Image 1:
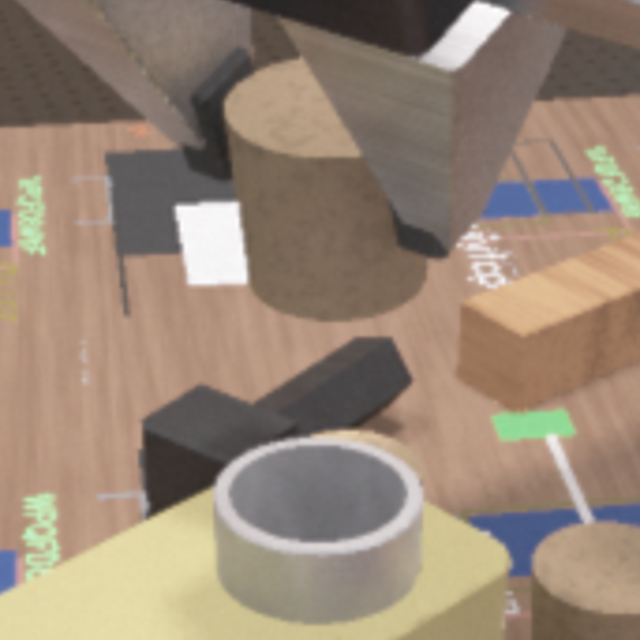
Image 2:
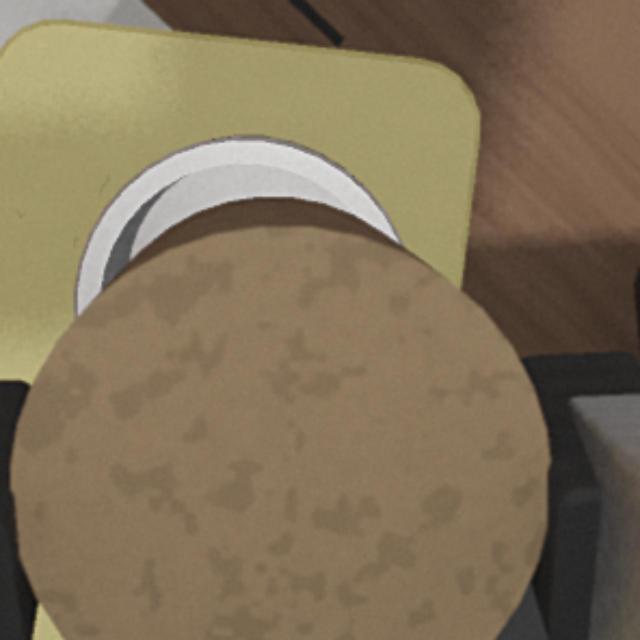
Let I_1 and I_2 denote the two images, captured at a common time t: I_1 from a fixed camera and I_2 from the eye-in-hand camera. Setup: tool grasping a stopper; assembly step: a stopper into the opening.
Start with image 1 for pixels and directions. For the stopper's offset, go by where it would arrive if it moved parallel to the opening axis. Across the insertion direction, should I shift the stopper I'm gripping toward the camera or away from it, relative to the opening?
I should shift it away from the camera.
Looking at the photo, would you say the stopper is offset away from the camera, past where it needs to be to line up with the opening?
No
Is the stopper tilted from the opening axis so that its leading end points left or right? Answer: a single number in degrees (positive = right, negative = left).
+1
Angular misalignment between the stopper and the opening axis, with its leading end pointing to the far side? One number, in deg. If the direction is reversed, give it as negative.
+5
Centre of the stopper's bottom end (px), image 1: (336, 272)
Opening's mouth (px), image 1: (318, 491)
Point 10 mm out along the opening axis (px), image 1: (318, 434)
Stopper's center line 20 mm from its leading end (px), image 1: (334, 133)
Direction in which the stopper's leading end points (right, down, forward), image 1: [0.02, 0.69, 0.72]
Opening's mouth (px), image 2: (244, 309)
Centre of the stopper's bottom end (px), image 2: (272, 376)
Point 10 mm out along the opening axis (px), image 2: (240, 324)
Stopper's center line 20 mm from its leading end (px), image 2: (280, 470)
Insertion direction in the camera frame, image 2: [-0.01, -0.15, 0.99]
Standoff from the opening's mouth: 36.6 mm
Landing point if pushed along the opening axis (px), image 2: (277, 308)
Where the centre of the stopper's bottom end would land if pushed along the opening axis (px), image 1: (334, 498)
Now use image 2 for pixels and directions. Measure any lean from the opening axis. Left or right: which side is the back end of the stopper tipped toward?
Right
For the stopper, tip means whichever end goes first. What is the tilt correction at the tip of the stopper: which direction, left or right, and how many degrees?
Right, 2°
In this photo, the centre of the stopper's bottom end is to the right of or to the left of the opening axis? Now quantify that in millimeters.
Right, 3.1 mm
